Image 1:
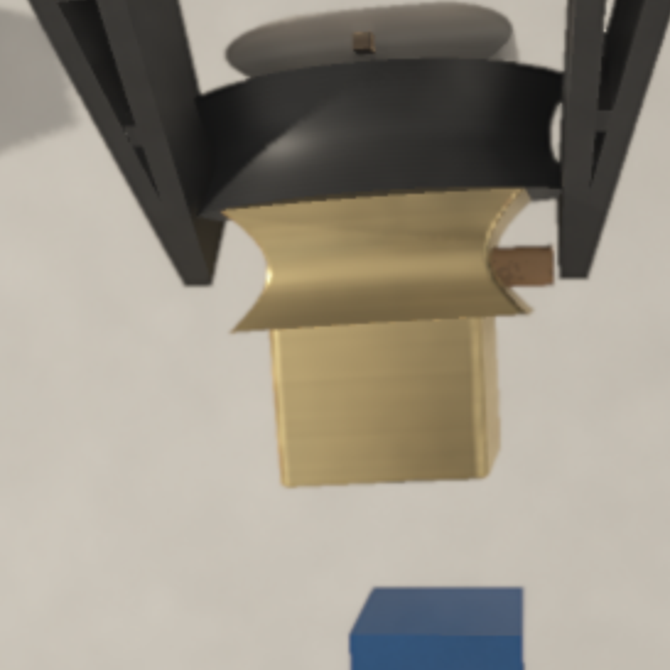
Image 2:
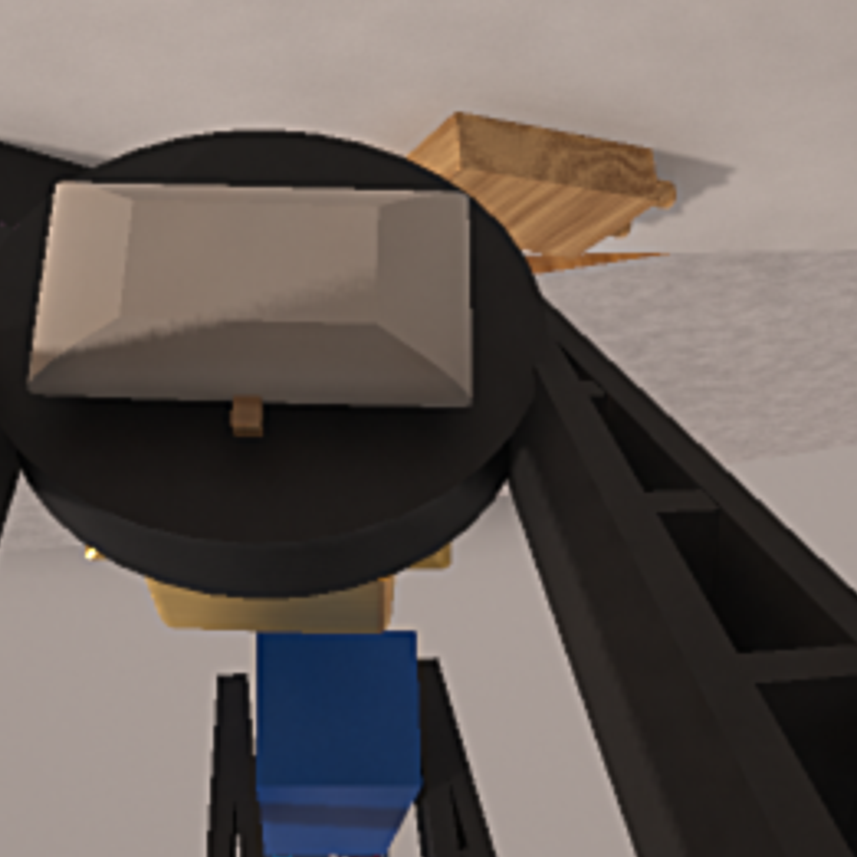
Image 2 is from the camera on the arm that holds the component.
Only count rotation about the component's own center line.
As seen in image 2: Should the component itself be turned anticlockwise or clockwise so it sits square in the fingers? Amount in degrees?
anticlockwise, 3°

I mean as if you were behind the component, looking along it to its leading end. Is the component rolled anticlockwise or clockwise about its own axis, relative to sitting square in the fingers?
clockwise

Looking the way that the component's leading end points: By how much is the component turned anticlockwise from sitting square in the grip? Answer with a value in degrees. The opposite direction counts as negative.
-3
